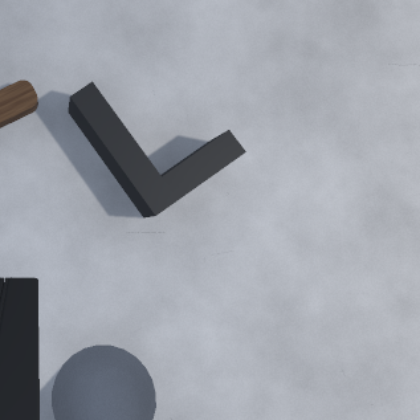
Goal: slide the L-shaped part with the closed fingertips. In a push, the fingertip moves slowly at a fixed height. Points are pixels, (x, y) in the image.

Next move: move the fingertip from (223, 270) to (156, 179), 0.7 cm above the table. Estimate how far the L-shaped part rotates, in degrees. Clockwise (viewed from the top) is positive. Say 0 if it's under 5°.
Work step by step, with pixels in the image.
In the image, it goes mostly up.
The center of mass is at (146, 158). Projected to the push's height, it's at (143, 161).
The push's line passes through the center of mass.
Pushing up, through the center of mass, slides it with almost no turn.
Answer: 0
